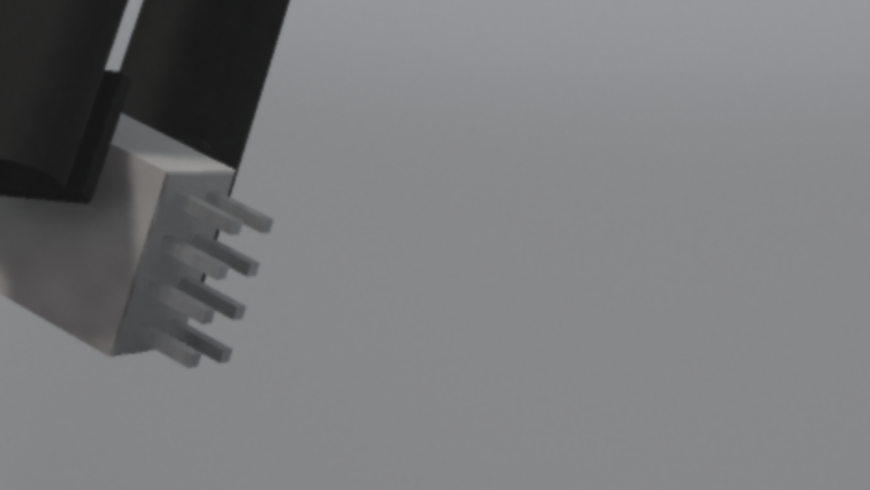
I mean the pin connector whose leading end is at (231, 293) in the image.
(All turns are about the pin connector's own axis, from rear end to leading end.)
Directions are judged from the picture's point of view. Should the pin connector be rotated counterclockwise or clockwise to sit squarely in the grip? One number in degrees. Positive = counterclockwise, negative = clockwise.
-26
